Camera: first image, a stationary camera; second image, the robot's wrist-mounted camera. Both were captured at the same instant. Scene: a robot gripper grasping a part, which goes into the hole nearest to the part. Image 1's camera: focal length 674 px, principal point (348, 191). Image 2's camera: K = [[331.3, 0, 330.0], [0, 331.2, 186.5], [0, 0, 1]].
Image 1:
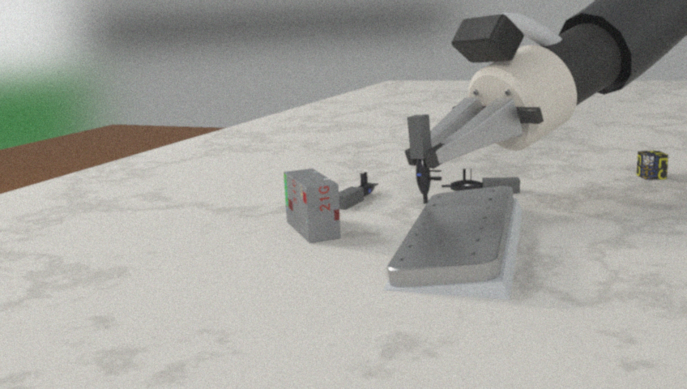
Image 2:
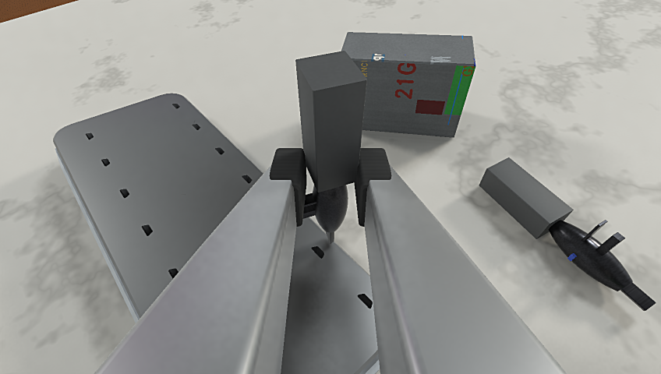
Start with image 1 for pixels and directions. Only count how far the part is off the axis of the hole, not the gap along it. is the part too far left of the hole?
yes
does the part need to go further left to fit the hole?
no
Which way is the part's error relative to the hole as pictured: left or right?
Left
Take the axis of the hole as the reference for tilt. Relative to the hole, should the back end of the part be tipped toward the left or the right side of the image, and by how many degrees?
Toward the left side, 4.3 degrees
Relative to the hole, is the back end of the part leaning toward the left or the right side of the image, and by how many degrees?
Toward the right side, 4.3 degrees
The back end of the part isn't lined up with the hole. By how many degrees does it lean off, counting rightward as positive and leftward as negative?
+4.3°
